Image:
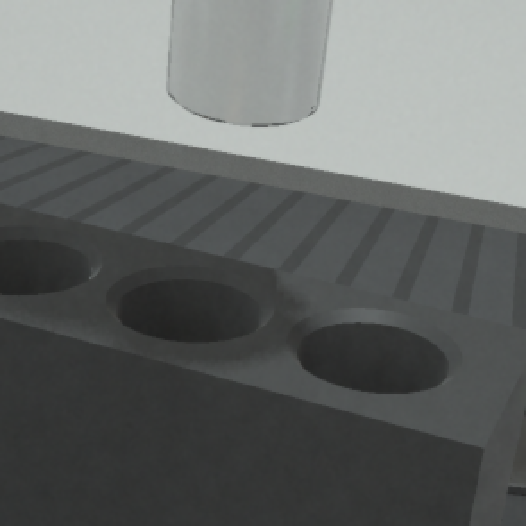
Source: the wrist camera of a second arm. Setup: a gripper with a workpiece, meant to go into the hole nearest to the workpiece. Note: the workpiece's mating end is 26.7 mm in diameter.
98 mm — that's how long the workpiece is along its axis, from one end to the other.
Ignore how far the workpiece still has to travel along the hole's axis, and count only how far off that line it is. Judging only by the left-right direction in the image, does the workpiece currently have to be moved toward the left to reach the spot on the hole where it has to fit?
Yes
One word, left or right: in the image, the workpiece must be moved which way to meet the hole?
left
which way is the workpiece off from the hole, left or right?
right
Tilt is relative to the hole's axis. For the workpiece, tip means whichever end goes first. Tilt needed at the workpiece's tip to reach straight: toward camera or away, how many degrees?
Toward, 3°
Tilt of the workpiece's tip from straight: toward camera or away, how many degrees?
Away, 3°
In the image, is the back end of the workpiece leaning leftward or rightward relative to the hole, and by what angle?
Rightward, 2°
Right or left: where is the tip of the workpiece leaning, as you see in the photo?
left
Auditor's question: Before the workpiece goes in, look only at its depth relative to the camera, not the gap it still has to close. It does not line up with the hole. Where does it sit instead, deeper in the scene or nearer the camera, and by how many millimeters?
Deeper in the scene, 5.5 mm
